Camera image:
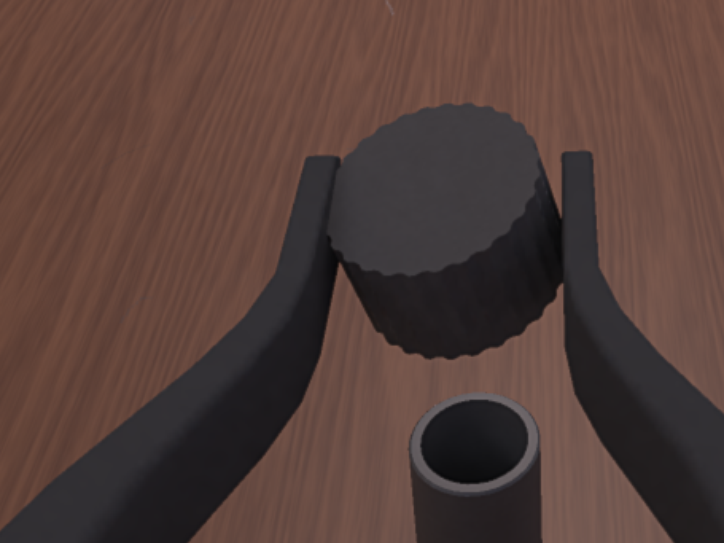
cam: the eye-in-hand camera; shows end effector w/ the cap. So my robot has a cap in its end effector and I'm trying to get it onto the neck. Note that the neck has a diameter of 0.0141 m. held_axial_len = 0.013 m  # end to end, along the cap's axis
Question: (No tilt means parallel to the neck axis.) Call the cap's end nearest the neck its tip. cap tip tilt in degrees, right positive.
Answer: 13
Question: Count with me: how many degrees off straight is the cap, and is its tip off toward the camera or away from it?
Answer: 9 degrees, away from the camera.
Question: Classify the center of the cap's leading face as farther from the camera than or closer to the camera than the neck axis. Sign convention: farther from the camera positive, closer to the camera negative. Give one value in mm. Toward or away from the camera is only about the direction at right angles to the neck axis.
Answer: 0
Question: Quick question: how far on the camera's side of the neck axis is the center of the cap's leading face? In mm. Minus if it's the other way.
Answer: 0
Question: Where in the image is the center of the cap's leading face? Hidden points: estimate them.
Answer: x=466, y=268
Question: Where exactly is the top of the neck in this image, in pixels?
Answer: x=474, y=440
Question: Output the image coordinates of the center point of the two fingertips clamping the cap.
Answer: x=453, y=183
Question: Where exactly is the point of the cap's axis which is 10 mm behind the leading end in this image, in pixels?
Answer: x=438, y=202
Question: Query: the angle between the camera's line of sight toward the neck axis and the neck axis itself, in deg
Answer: 42 degrees
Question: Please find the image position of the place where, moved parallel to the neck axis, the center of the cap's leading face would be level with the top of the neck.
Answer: x=475, y=442
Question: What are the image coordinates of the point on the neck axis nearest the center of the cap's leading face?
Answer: x=465, y=266
